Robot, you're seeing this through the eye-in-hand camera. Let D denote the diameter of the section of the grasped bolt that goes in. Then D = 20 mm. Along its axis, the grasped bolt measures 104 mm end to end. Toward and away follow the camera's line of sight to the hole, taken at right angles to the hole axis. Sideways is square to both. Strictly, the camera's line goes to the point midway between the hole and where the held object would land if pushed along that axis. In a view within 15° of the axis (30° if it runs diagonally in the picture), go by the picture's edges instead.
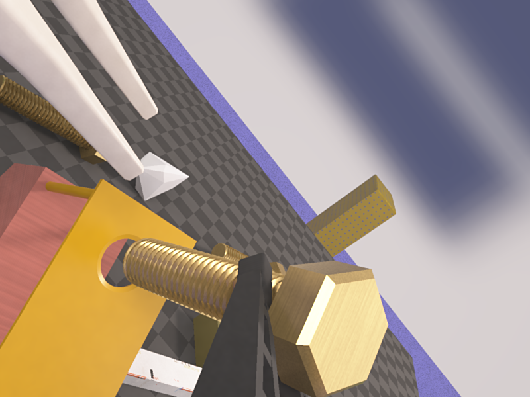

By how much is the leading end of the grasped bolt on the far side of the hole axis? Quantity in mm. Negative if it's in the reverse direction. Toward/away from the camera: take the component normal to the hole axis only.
-5
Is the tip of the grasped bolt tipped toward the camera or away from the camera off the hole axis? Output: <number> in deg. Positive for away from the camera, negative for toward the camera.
0
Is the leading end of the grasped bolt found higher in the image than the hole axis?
Yes
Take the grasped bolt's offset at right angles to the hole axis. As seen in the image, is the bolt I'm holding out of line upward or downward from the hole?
upward
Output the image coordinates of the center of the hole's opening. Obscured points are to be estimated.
(125, 263)
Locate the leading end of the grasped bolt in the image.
(144, 261)
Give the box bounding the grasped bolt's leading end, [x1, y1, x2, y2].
[123, 239, 164, 284]
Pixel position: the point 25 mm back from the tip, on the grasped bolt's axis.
(179, 273)
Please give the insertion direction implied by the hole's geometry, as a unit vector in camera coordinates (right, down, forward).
[-0.67, -0.09, 0.74]
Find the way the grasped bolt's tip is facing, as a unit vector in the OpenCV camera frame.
[-0.67, -0.09, 0.74]
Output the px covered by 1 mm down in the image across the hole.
2.4
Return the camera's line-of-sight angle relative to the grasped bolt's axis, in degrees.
32
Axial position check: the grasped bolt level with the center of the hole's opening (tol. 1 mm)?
No
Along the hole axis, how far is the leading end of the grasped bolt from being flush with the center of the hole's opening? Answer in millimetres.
22 mm
